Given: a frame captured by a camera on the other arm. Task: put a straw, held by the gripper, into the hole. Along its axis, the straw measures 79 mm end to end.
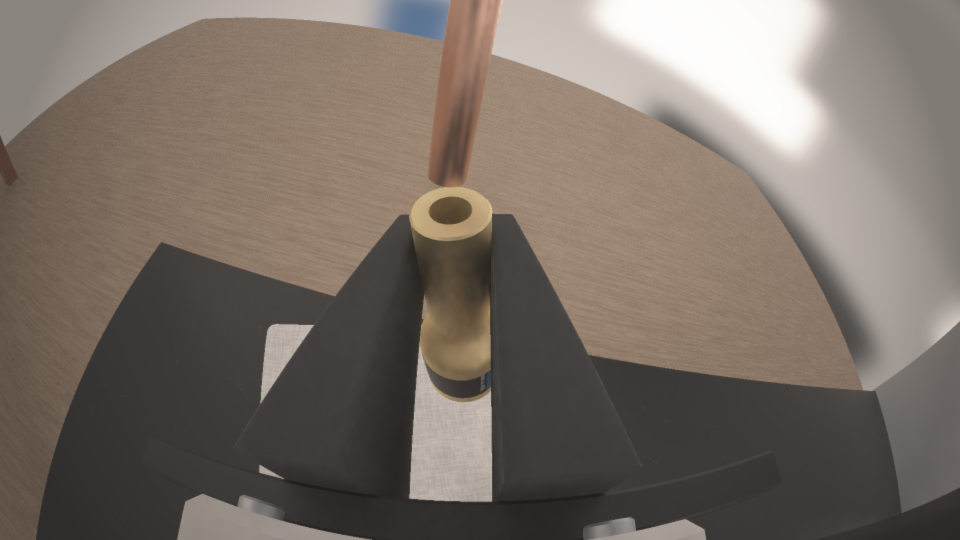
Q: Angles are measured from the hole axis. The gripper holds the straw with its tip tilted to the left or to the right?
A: The tip is tilted to the left.
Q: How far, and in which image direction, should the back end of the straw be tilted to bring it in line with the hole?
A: 10.1° to the left
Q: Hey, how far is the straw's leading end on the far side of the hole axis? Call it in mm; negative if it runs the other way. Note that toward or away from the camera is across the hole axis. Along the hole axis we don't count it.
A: 4.2
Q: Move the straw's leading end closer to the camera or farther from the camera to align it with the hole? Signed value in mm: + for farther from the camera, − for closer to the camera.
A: -4.2
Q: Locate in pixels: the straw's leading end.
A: [447, 176]
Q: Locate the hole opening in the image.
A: [450, 209]
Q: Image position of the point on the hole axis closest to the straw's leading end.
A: [448, 190]
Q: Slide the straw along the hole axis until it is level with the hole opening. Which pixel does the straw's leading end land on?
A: [448, 195]
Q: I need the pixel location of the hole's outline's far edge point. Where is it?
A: [449, 196]
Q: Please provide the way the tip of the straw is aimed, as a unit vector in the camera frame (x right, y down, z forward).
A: [-0.17, 0.66, 0.73]
